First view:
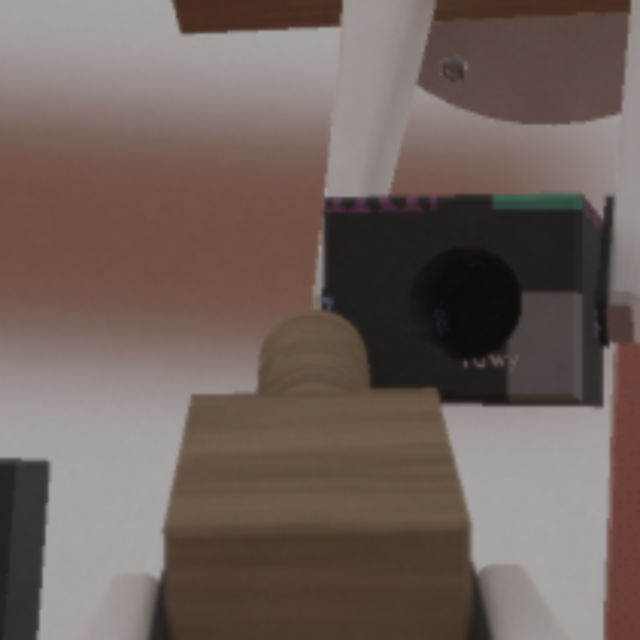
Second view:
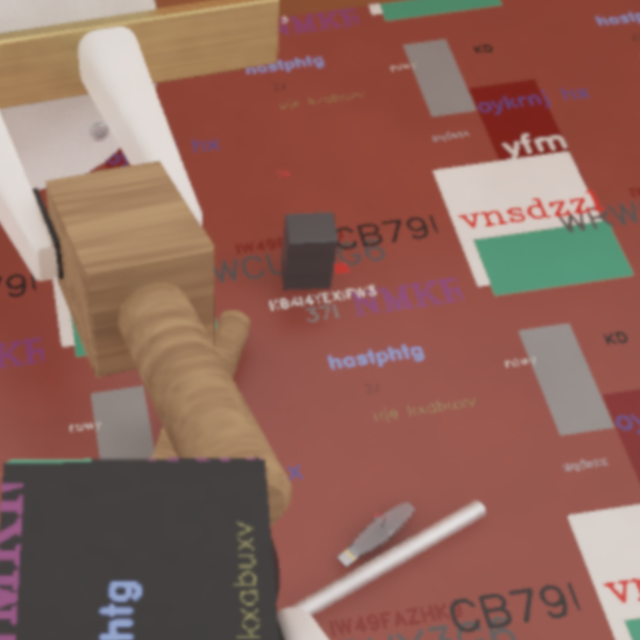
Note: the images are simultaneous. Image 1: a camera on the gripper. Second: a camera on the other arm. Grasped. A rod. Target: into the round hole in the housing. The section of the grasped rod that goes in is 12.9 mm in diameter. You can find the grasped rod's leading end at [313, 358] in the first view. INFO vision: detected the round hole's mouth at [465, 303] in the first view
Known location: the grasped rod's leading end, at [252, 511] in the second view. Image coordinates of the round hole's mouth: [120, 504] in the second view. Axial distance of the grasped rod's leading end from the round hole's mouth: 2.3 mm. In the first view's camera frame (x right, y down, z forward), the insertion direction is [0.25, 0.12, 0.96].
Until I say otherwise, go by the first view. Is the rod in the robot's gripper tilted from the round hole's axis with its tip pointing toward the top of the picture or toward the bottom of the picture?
up

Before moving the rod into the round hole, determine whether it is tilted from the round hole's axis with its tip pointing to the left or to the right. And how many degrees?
left, 15°

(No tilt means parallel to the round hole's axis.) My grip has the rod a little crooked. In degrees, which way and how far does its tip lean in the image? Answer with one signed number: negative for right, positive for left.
15°

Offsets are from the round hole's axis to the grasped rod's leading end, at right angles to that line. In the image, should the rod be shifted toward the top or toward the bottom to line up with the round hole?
Toward the top

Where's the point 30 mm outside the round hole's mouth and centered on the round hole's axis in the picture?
[414, 280]

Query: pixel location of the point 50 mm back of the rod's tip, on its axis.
[316, 506]

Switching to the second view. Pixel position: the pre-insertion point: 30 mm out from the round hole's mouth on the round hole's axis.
[120, 321]

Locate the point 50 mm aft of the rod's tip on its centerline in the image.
[153, 314]

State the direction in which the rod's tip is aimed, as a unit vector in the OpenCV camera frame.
[0.27, 0.62, -0.74]

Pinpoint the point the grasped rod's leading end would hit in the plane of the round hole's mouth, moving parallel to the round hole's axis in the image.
[253, 525]

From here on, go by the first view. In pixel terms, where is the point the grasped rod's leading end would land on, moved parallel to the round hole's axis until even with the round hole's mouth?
[318, 359]

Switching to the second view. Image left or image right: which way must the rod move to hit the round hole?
Image left

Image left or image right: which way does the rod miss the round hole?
Image right
